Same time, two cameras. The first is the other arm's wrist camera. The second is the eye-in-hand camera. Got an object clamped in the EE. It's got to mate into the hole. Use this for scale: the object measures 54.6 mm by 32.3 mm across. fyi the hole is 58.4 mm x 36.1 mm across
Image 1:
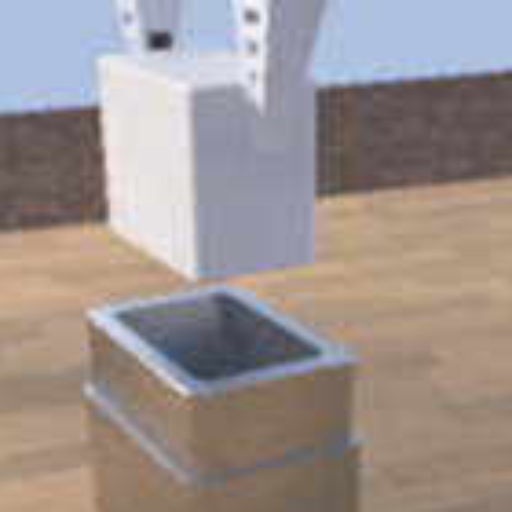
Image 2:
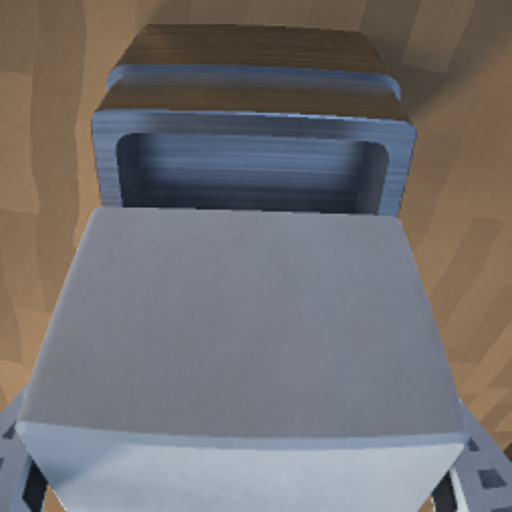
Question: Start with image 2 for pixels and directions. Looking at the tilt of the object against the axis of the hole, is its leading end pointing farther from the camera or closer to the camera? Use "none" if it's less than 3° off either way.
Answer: none
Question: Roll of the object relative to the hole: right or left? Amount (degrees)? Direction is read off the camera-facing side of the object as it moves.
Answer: 0°
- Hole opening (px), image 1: (213, 333)
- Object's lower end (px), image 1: (208, 246)
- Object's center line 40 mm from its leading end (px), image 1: (202, 85)
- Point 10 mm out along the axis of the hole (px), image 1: (211, 296)
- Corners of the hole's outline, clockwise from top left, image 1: (106, 313), (224, 290), (330, 354), (199, 384)
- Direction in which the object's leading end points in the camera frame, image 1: [0.02, 0.90, 0.43]
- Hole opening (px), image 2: (250, 207)
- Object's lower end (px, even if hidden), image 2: (244, 277)
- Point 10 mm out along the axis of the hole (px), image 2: (250, 235)
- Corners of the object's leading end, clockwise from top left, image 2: (96, 208), (396, 217), (365, 332), (118, 325)
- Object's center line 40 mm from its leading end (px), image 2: (241, 471)
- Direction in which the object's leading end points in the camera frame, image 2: [0.01, -0.62, 0.78]
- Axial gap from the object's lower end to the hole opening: 23.1 mm
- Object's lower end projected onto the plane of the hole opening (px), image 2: (245, 207)
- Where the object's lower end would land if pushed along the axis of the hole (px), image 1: (211, 331)
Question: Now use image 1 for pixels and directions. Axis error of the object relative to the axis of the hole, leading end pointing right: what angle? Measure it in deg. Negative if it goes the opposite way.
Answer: 0
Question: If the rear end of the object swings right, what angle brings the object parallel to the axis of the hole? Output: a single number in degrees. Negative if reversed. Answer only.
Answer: 0
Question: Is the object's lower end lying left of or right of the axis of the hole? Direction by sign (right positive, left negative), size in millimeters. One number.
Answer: -0.4
